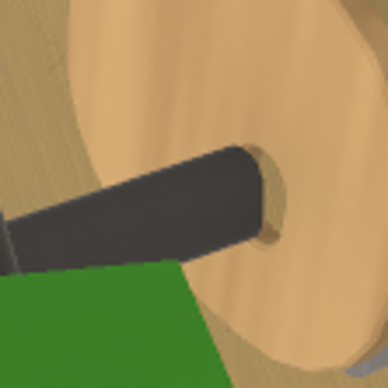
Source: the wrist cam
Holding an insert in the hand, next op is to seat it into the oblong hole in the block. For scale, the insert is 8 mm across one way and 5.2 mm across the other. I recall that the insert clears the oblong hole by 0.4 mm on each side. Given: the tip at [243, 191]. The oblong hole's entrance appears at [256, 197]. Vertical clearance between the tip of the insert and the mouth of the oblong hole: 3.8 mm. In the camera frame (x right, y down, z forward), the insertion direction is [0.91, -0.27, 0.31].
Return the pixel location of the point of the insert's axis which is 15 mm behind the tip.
[83, 247]
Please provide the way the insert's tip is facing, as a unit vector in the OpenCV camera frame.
[0.91, -0.27, 0.31]
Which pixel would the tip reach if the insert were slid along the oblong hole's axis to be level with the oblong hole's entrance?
[283, 177]
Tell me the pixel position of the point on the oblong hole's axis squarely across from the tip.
[217, 211]
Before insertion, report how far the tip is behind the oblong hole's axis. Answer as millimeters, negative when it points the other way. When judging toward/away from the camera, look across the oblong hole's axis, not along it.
-4.5
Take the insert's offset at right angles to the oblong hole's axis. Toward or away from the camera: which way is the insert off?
Toward the camera
